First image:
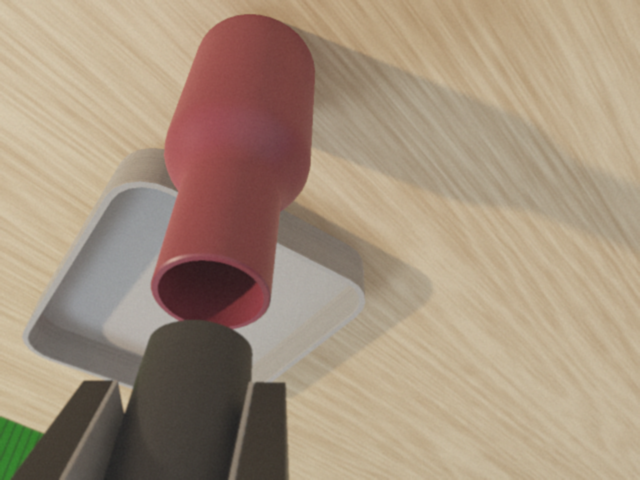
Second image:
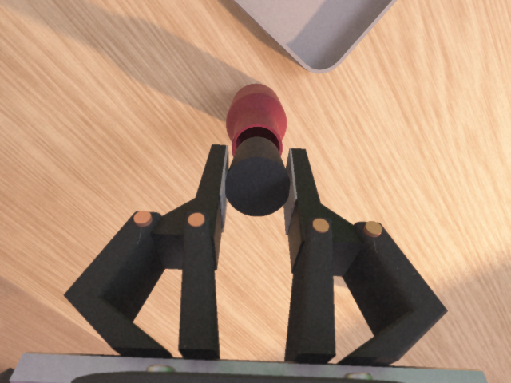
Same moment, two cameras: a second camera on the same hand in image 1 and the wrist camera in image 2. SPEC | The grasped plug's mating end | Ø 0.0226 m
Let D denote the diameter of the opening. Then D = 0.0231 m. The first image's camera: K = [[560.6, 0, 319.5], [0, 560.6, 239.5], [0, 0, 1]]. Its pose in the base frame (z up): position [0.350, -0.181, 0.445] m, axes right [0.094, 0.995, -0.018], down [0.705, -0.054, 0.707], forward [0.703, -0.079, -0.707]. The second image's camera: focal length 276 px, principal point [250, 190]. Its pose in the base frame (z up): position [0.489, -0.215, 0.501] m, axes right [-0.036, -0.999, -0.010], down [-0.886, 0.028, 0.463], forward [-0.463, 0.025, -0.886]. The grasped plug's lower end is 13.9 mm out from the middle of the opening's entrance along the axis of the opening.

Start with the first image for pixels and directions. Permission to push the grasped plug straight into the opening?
Yes. It's lined up and straight, so push it straight in.
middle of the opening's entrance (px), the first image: [211, 296]
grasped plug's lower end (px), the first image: [200, 350]
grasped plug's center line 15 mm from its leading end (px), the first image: [188, 420]
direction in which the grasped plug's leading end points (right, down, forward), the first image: [0.01, -0.73, 0.69]
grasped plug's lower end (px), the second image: [257, 158]
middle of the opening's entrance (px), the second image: [257, 149]
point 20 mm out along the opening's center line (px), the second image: [257, 164]
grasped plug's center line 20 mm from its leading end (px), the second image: [257, 175]
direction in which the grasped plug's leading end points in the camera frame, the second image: [0.02, -0.44, 0.90]
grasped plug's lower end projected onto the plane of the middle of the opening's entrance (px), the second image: [256, 149]
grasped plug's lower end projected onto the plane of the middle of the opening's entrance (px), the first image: [211, 296]
